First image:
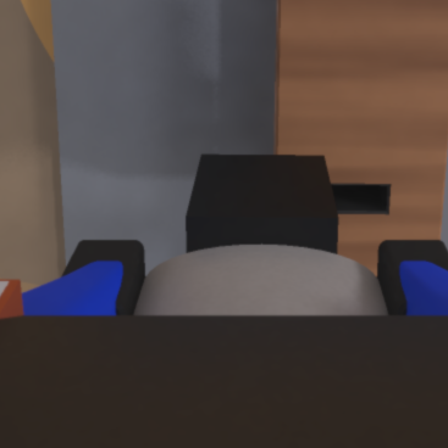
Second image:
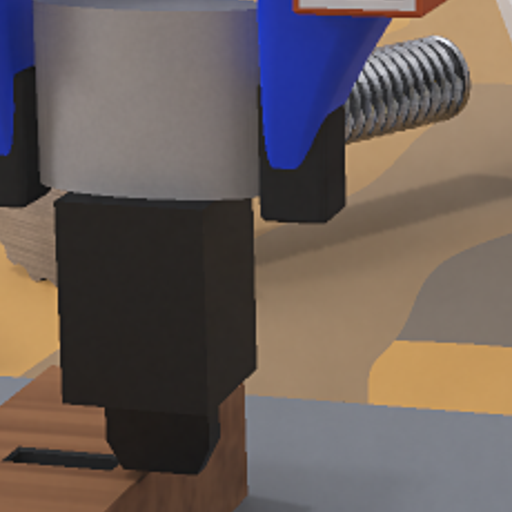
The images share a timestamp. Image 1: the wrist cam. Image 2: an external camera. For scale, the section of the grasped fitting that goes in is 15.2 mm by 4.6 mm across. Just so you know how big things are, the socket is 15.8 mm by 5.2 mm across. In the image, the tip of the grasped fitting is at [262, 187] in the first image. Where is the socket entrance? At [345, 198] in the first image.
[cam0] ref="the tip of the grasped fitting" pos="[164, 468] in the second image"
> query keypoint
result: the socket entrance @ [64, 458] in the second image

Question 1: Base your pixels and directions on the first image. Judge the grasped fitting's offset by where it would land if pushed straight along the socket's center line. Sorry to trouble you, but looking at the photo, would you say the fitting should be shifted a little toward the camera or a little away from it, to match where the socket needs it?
away

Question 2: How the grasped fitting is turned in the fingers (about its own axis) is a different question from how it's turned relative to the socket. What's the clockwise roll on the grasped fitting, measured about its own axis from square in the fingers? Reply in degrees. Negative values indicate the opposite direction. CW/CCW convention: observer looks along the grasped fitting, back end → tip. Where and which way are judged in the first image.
0

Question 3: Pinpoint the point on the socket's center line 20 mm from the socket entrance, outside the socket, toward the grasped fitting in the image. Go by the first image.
[357, 240]

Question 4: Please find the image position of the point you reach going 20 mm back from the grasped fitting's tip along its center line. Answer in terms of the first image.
[262, 229]

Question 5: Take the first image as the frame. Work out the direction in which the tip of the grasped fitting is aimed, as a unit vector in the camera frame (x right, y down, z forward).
[0.00, -0.28, 0.96]

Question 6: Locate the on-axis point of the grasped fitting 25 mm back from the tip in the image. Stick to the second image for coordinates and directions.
[158, 295]

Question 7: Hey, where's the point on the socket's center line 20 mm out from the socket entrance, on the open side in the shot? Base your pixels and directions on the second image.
[57, 323]

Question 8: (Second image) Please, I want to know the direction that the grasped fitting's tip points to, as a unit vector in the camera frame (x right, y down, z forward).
[0.02, 0.98, 0.22]

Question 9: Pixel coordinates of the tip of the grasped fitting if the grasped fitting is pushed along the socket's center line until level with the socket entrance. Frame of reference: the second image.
[164, 473]

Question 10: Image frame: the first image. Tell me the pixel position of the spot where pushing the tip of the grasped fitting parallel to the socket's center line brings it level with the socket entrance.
[262, 186]
